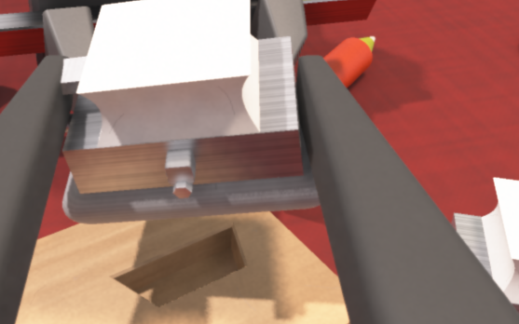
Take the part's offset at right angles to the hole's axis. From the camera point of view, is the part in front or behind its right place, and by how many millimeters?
Behind, 4.7 mm
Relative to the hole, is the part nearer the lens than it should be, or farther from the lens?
Farther
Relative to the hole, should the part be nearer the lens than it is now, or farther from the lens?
Nearer
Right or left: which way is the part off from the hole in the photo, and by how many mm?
Right, 3.5 mm
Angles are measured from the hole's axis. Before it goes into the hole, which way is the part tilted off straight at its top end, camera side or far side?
Camera side
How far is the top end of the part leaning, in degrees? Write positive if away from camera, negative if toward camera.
-7°
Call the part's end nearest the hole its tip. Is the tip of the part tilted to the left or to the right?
The tip is tilted to the right.
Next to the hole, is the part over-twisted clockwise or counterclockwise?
clockwise
